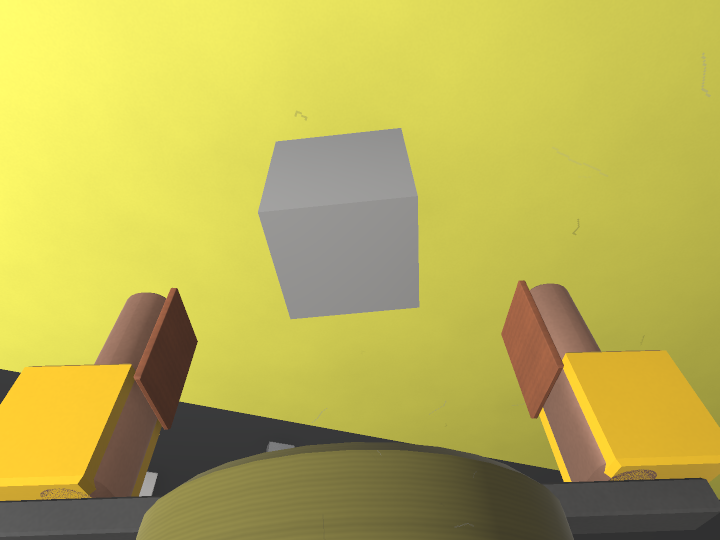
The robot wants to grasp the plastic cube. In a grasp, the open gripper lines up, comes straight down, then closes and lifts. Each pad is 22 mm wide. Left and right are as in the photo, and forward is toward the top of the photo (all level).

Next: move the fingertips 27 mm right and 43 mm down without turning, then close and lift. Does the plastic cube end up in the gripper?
No.
